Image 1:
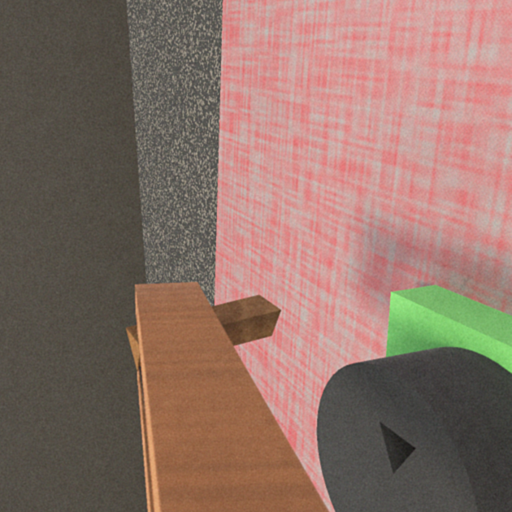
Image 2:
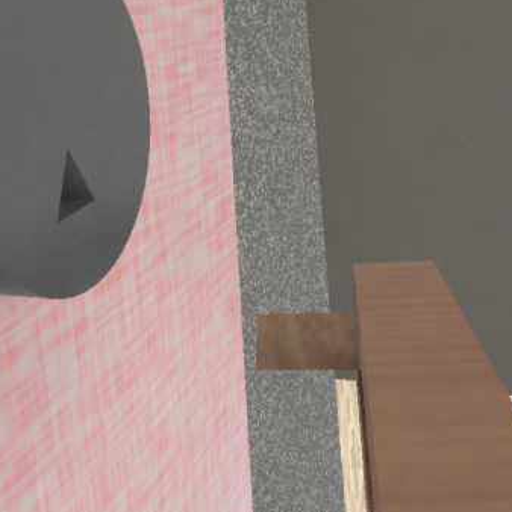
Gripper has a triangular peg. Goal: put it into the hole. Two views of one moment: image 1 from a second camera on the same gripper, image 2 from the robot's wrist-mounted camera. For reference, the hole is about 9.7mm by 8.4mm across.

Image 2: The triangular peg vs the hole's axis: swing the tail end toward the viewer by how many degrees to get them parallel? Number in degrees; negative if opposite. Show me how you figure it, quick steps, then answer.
If it were straight, the triangular peg would be seen about 72° from end-on
It's seen about 70° from end-on
Its tail end leans 72 - 70 = 2° toward the viewer, so its tip points away from the viewer
So: -2
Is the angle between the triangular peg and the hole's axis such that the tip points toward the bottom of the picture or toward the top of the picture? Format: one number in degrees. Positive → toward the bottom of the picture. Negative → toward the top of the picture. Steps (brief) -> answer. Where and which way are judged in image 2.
Tip at [261, 343]
10 mm back along its center line: [329, 342]
If it were straight, that would be at [330, 349]
The difference has a component of 6.9 px toward the top of the picture
At about 7.21 px/mm, that's 6.9 / 7.21 = 1.0 mm
Its tail end leans asin(1.0 / 10) = 6° that way, so its tip points toward the bottom of the picture
So: 6
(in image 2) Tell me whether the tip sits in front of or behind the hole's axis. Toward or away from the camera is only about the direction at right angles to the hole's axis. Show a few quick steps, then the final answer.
Image 2: tip at [261, 343], hole at [73, 190]
Image 1: tip at [270, 313], hole at [395, 447]
Let g be the gap along the axis, d the offset away from image 2's camera, and s the offset downward in image 2
s ≈ 19.0 mm
In image 2 it looks 26.4 mm out along the axis: 0.86 g + 0.51 d - 0.05 s = 26.4
In image 1 it looks -26.6 mm across the axis (down is positive): -0.88 d - 0.47 s = -26.6
Solving: g = 19.9 mm, d = 20.1 mm
So: Behind
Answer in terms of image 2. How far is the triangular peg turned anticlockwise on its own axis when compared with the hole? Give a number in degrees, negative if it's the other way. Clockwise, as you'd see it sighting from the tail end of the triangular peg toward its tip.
-1
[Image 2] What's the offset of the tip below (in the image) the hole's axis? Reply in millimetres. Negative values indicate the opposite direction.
19.0
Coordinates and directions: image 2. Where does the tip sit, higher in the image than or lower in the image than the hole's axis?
Lower
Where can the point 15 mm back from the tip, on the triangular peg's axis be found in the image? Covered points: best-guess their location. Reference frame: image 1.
[193, 333]
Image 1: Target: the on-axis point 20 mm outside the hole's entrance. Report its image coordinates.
[298, 469]
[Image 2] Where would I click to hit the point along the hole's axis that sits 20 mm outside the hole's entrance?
[220, 195]
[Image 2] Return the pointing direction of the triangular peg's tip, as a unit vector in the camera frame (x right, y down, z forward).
[-0.96, 0.06, 0.29]
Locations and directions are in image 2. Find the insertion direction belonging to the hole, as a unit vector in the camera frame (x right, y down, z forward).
[-0.96, -0.04, 0.26]
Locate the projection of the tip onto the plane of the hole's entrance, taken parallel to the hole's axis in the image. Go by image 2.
[133, 332]
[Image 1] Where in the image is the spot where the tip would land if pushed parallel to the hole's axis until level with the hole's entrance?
[366, 298]
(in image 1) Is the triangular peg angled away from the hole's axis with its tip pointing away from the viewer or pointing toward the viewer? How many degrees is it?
4 deg toward
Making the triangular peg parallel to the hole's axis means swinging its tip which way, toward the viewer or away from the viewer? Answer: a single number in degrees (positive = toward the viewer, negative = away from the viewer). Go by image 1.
-4
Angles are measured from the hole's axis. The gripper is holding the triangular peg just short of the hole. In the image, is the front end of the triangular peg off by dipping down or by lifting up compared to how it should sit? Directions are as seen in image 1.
up
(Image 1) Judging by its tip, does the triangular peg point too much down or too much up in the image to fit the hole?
up
